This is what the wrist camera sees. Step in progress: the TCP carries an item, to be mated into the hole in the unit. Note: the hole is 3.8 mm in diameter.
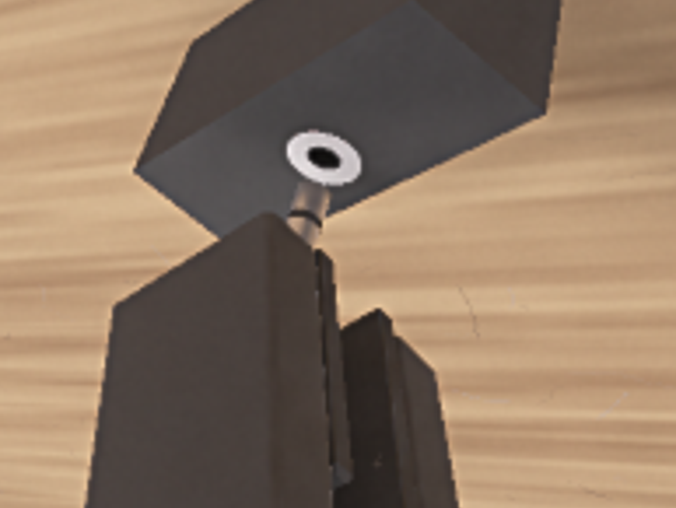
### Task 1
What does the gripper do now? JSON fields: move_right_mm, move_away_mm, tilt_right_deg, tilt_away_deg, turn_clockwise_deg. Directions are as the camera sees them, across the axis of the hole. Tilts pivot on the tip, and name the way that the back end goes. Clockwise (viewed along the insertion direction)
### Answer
{"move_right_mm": 0.0, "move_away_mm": 0.0, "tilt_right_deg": 0, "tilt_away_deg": 0, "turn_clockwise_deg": 0}
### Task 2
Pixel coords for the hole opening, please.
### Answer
(324, 158)
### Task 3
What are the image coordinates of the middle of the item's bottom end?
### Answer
(315, 188)
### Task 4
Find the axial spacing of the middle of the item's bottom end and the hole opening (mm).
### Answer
4.1 mm
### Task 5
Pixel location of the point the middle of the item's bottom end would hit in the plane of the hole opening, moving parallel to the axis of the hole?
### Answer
(324, 158)
